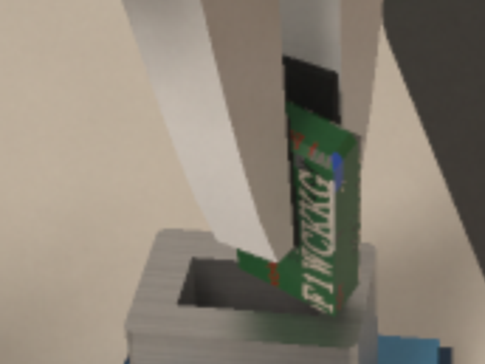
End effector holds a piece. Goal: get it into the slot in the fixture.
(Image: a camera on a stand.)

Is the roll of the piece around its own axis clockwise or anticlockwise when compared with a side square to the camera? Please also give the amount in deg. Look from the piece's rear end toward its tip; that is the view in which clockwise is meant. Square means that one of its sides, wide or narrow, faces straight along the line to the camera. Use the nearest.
Clockwise, 34°
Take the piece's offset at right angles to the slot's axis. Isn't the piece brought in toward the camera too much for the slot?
Yes
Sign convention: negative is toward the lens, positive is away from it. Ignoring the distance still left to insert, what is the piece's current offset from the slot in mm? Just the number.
-1
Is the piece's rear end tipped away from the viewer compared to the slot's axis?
No
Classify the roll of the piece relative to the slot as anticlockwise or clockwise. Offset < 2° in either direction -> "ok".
Clockwise
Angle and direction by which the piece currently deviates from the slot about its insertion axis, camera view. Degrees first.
24° clockwise
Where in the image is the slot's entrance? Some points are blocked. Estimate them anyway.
[253, 286]
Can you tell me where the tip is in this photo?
[299, 280]
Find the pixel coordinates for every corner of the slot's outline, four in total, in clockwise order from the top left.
[192, 257], [329, 267], [318, 315], [176, 305]
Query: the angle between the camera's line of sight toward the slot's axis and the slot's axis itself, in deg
50°
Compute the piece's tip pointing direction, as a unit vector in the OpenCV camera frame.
[-0.07, 0.53, 0.84]
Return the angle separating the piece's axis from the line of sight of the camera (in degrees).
34°
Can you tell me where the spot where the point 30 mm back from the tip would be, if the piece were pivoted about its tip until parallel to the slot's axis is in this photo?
[288, 82]
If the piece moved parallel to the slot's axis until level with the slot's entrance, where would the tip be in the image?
[299, 289]
